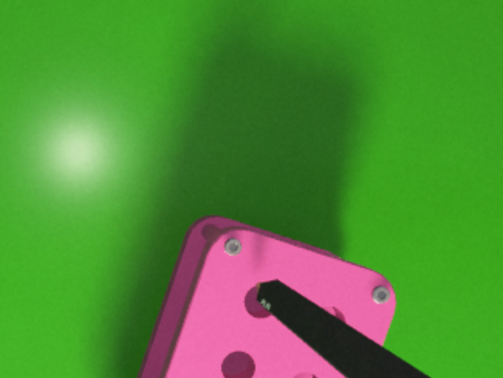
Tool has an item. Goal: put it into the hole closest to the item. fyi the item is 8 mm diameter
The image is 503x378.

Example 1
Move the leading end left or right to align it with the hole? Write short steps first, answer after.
Leading end at (257, 284), hole at (261, 301)
Gap along the axis ≈ 1.7 mm
Pushed straight in, it lands at (255, 282)
Its miss has a component of 6.0 px left
Scale that way ≈ 3.86 px/mm
Offset = 6.0 / 3.86 = 1.6 mm
So: Right

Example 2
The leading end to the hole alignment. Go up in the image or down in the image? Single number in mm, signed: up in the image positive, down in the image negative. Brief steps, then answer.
Leading end at (257, 284), hole at (261, 301)
Gap along the axis ≈ 1.7 mm
Pushed straight in, it lands at (255, 282)
Its miss has a component of 18.9 px up in the image
Scale that way ≈ 3.82 px/mm
Offset = 18.9 / 3.82 = 4.9 mm
So: -4.9
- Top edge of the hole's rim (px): (261, 284)
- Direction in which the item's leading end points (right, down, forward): [0.01, -0.06, 1.00]
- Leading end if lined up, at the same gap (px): (263, 303)
